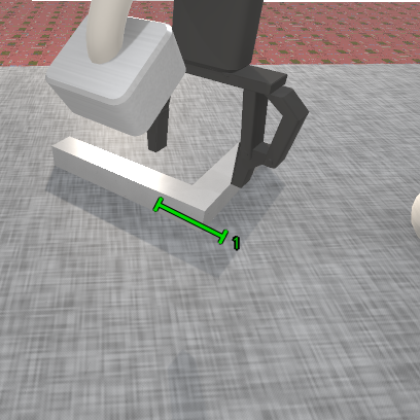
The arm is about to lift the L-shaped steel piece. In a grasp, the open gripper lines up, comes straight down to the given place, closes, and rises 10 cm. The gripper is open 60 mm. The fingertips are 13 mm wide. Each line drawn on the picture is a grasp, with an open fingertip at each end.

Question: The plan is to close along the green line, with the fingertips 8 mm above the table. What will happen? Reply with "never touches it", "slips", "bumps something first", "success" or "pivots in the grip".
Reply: bumps something first
